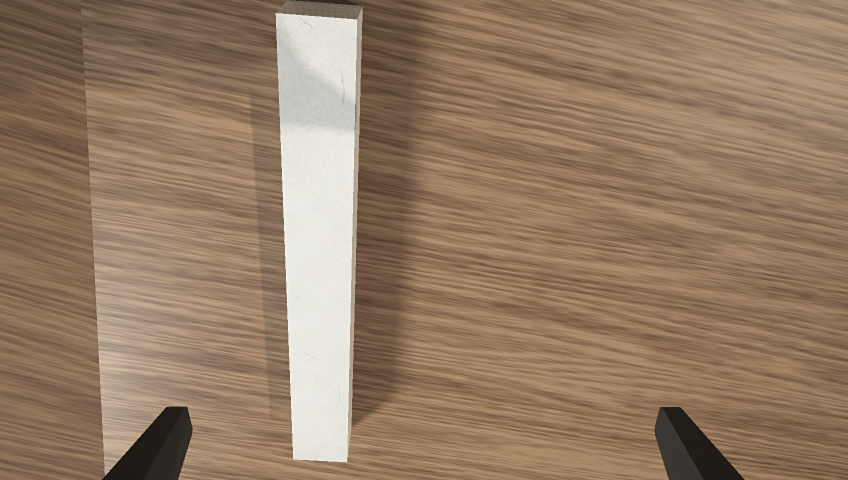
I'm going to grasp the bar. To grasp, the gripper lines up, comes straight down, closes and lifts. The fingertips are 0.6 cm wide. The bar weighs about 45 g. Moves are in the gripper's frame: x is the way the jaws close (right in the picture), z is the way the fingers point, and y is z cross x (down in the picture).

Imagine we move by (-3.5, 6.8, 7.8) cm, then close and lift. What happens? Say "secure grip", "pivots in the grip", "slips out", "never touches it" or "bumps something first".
never touches it
